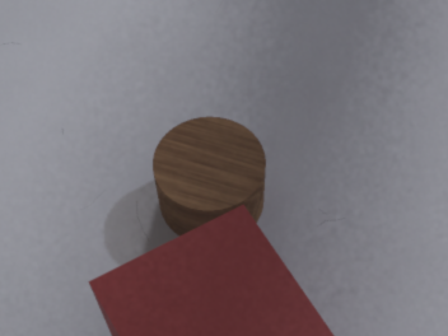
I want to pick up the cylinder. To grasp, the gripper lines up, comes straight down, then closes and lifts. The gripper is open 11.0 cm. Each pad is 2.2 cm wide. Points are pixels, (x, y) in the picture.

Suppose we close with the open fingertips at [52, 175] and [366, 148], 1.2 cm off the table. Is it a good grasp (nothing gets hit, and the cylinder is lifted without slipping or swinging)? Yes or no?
Yes
